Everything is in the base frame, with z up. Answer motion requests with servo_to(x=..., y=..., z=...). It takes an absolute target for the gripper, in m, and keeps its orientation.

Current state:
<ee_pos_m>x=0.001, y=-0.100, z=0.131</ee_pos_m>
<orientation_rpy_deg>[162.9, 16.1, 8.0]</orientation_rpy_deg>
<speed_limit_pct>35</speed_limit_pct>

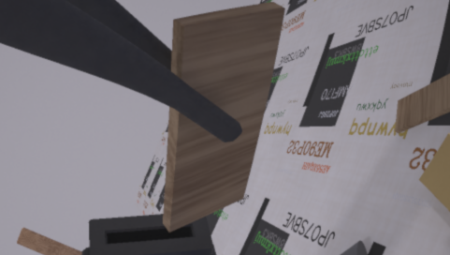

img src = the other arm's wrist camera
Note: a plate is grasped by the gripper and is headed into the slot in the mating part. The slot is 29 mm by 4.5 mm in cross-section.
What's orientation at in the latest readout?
[162.9, 16.1, 8.0]
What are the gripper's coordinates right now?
x=0.001, y=-0.100, z=0.131
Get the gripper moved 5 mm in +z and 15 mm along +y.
servo_to(x=0.001, y=-0.085, z=0.136)
